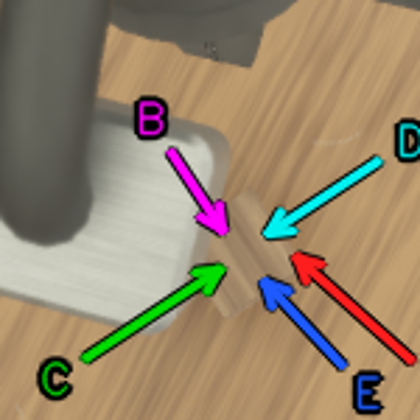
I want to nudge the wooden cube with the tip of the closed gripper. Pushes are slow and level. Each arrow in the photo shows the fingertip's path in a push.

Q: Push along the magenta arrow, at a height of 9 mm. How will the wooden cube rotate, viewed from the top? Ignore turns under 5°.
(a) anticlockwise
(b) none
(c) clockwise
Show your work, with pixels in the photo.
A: The push goes from [171, 152] to [222, 229].
In the photo, it goes mostly down.
The center of mass is at [240, 255].
The push's line passes through the center of mass.
Pushing down, through the center of mass, slides it with almost no turn.
Answer: b
